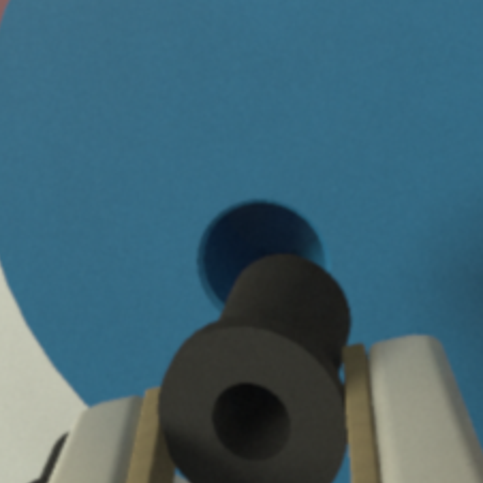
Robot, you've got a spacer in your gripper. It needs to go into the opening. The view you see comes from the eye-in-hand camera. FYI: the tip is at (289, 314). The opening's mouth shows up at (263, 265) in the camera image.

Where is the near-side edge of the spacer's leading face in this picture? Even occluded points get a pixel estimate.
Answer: (301, 256)
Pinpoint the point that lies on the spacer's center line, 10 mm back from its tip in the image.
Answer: (270, 366)
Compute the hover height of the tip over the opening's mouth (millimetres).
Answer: 32.2
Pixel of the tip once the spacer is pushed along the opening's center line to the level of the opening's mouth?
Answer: (310, 190)
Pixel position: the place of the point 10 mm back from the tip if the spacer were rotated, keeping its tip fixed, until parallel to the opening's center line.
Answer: (281, 366)
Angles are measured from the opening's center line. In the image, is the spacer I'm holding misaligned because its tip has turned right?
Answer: Yes
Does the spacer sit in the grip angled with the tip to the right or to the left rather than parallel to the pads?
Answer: right
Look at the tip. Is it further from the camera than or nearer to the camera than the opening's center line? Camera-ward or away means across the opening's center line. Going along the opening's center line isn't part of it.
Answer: nearer
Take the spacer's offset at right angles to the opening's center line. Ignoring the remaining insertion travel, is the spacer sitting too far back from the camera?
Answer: No.
